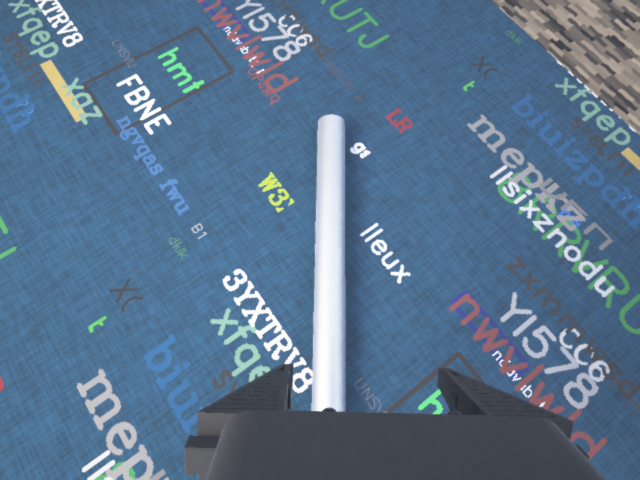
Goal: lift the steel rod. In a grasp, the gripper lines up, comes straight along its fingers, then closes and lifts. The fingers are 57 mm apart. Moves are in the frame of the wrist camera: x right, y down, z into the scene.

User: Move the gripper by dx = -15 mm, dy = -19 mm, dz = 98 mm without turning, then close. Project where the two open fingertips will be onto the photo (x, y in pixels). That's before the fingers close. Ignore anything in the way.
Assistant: (280, 291) and (369, 294)

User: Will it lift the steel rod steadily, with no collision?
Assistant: Yes.

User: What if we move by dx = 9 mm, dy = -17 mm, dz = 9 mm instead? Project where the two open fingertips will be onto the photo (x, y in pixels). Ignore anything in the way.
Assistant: (317, 323) and (453, 327)

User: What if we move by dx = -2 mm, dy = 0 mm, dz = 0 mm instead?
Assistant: (288, 372) and (433, 376)

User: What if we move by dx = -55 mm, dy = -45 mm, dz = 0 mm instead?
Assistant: (153, 257) and (298, 262)
